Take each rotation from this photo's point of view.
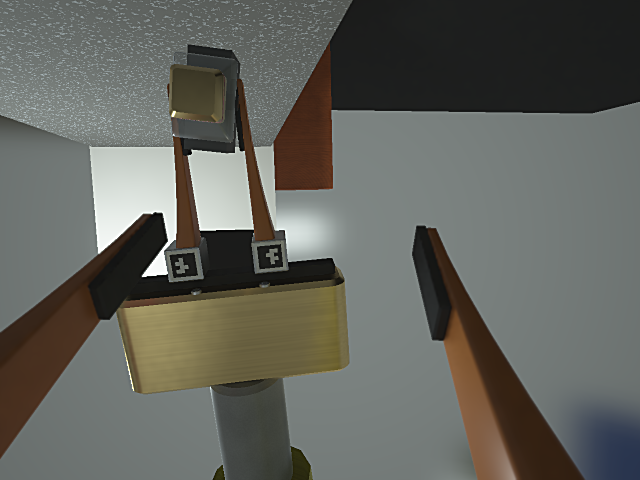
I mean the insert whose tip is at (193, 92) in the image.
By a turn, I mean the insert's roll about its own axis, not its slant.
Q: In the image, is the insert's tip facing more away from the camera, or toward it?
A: Toward
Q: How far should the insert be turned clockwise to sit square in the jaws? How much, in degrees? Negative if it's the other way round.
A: -11
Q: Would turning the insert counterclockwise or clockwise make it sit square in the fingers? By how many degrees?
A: Counterclockwise, 11°
